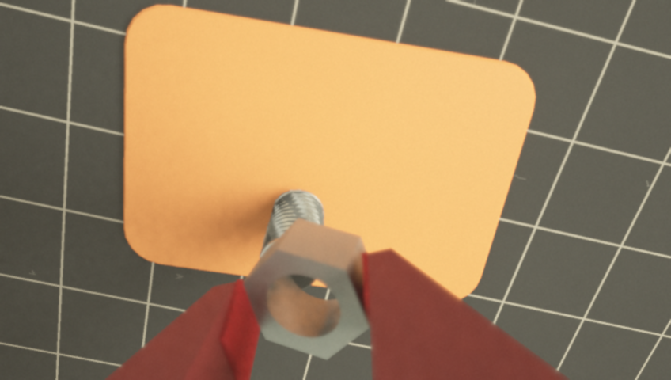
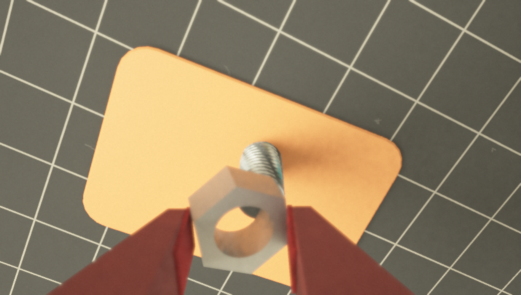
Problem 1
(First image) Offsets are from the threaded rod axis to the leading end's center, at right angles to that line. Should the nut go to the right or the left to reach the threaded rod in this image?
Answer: The left

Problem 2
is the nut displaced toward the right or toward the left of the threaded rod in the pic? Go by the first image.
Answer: toward the right

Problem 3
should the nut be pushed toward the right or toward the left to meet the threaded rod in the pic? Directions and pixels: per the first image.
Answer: toward the left

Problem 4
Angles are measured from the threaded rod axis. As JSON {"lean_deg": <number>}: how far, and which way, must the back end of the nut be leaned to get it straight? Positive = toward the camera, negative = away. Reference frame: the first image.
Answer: {"lean_deg": 5.5}

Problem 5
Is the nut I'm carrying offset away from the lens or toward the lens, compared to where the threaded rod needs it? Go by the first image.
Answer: It's offset toward the lens.

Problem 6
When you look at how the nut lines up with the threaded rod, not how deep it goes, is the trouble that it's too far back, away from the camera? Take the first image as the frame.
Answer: No

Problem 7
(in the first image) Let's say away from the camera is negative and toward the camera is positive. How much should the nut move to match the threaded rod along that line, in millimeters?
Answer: -2.6 mm

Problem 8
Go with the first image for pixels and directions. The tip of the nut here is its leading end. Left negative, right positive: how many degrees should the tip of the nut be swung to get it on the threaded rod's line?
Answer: -14.7°

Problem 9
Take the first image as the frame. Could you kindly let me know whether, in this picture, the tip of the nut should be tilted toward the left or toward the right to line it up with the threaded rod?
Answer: The tip should be tilted toward the left.
